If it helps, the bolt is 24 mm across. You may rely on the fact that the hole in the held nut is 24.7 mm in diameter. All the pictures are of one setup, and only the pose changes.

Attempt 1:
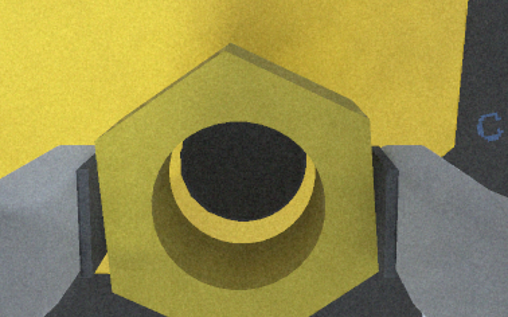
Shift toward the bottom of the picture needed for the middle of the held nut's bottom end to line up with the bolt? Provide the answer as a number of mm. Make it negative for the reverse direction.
0.0
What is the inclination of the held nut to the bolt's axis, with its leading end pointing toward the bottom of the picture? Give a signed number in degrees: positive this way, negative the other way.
0.0
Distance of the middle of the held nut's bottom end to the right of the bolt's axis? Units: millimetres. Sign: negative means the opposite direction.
0.0
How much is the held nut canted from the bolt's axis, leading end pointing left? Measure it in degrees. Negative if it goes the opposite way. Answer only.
0.0
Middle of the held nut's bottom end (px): (242, 173)
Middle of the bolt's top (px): (243, 161)
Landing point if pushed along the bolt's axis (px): (243, 161)
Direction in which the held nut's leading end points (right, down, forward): [0.00, -0.16, 0.99]
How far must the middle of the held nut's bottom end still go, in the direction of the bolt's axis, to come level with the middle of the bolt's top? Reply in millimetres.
Unclear from nearly end-on: about 3 to 17 mm. A side view would settle it.

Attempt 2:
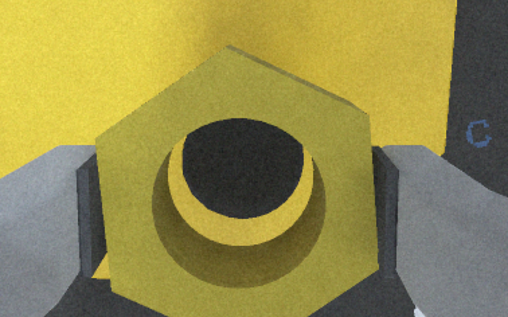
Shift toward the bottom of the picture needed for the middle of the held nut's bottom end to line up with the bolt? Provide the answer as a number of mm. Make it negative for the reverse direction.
0.0
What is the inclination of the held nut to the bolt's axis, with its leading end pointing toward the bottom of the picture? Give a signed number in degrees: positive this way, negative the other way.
0.0
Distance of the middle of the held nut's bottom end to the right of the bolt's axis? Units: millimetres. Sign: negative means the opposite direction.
-0.2
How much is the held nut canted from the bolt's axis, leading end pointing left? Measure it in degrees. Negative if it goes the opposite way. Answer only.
0.0
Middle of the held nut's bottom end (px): (240, 175)
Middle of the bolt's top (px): (243, 160)
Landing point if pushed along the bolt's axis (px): (241, 160)
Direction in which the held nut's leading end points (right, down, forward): [-0.02, -0.12, 0.99]
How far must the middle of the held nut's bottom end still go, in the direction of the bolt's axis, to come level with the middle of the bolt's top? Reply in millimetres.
Unclear from nearly end-on: about 8 to 23 mm. A side view would settle it.
